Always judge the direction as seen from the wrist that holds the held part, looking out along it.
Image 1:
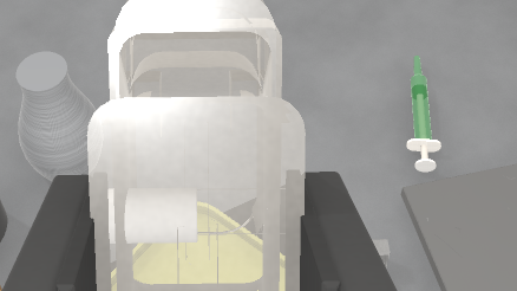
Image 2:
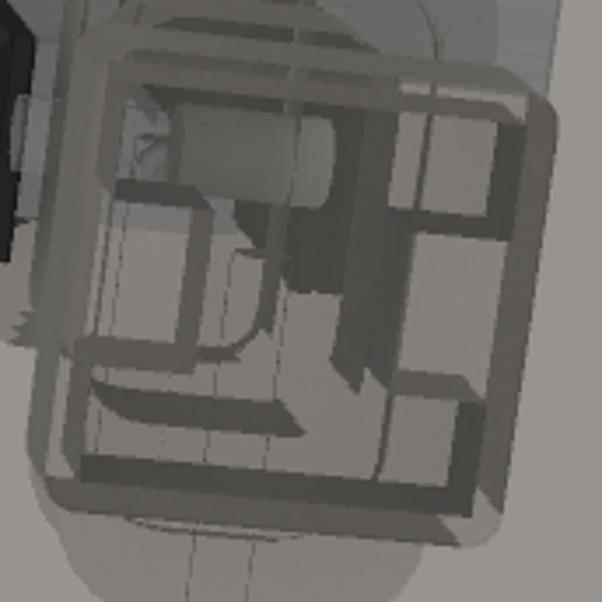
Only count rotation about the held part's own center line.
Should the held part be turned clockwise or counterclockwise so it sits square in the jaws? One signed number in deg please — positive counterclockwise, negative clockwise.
0.0

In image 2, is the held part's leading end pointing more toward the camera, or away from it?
Toward

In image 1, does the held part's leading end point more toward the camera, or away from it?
Away
